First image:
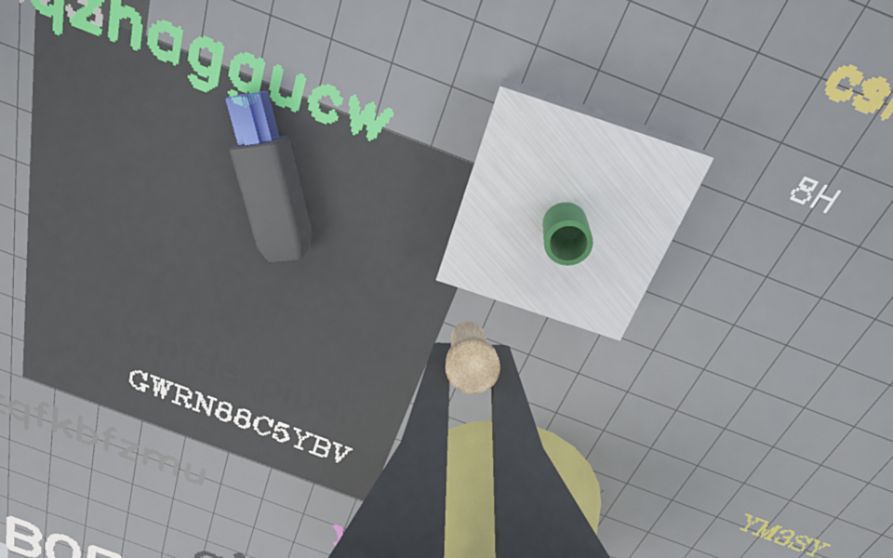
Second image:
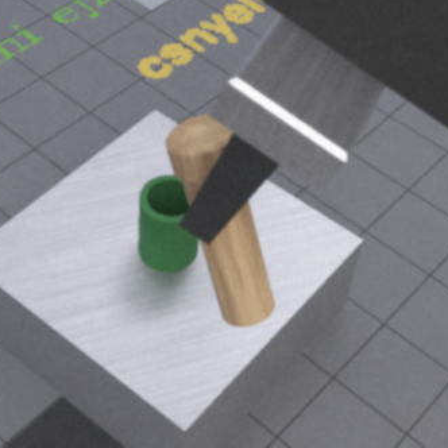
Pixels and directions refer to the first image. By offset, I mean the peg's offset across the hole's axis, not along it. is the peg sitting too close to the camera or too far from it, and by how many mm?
too far from the camera, 25.3 mm

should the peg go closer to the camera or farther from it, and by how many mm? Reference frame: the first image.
closer to the camera, 25.3 mm

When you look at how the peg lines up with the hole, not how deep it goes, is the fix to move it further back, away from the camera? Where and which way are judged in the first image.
No

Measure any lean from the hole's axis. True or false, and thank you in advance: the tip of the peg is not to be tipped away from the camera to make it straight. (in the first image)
True

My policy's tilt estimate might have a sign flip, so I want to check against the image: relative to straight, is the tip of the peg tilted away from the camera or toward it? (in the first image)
The tip is tilted away from the camera.

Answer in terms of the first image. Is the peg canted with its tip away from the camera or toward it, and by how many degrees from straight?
Tip away from the camera, 21°

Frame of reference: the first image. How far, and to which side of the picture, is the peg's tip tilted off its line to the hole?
7° to the left

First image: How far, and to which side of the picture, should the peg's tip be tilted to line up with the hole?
7° to the right

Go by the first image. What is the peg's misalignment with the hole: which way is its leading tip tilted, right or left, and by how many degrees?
Left, 7 degrees

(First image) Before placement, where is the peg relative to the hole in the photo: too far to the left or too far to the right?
It's too far to the left.

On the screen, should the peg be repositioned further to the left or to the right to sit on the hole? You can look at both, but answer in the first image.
It should be repositioned further to the right.

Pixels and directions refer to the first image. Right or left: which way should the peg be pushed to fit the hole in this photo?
It should be pushed to the right.
